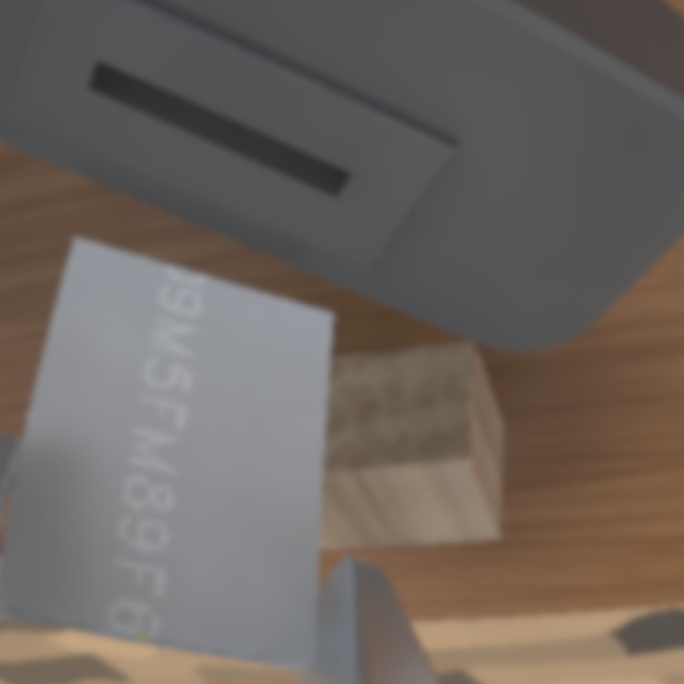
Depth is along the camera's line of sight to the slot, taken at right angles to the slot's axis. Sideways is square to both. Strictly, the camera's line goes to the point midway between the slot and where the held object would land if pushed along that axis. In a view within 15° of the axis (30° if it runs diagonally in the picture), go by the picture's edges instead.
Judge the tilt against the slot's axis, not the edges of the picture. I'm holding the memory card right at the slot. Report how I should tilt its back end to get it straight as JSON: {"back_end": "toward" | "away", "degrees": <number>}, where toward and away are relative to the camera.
{"back_end": "toward", "degrees": 5}
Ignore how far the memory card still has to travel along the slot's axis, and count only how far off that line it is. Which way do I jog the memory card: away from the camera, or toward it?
toward
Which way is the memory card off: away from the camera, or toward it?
away
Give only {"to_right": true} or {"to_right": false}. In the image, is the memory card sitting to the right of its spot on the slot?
{"to_right": true}
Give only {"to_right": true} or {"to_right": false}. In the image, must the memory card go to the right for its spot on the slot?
{"to_right": false}
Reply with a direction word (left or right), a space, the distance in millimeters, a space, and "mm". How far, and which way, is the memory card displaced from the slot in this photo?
right 4 mm
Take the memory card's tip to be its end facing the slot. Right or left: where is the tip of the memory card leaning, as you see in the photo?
left
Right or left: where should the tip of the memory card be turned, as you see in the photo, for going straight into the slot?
right
